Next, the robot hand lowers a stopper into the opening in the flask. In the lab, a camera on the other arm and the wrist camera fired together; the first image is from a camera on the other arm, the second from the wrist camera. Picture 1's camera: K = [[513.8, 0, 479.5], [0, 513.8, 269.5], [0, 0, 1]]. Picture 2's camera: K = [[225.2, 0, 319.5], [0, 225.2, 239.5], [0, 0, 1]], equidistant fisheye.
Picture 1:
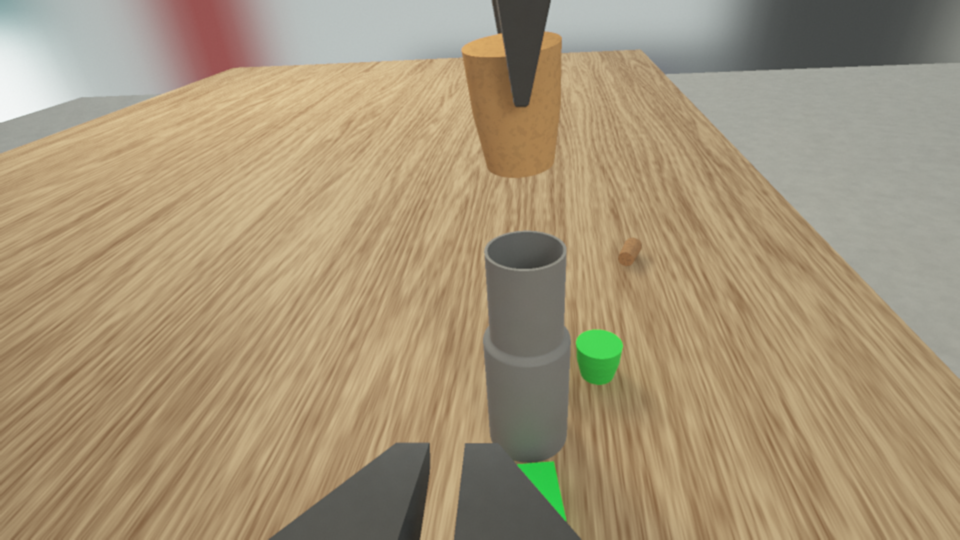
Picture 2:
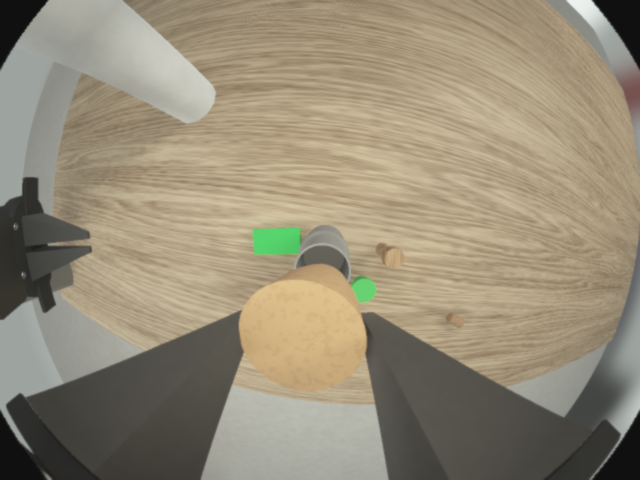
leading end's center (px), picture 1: (520, 162)
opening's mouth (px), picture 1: (525, 249)
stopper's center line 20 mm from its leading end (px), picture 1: (516, 112)
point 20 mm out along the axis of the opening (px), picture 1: (524, 206)
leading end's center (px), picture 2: (319, 292)
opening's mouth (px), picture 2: (322, 271)
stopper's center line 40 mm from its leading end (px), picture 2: (302, 336)
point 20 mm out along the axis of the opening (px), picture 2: (321, 282)
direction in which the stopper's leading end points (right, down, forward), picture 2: [0.12, -0.07, 0.99]
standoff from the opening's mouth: 39 mm
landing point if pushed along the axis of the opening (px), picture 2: (322, 269)
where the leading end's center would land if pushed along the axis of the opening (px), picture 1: (522, 249)
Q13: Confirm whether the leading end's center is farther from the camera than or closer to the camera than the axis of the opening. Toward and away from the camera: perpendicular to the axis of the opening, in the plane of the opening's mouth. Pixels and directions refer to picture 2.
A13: closer
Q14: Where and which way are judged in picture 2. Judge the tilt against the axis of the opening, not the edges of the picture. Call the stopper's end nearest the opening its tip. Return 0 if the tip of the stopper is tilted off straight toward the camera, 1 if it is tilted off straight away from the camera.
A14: 1
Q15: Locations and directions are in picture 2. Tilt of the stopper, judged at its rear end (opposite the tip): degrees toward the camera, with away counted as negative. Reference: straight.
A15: 3°
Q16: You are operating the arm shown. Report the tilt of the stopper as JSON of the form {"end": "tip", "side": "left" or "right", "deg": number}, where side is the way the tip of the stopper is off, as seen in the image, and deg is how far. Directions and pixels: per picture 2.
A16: {"end": "tip", "side": "right", "deg": 5}
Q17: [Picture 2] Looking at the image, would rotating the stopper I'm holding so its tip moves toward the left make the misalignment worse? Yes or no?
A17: No
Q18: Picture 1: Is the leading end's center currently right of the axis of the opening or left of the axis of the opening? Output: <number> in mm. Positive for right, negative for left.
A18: -1
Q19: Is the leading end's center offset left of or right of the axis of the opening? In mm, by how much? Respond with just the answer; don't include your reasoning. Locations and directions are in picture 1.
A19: left, 1 mm
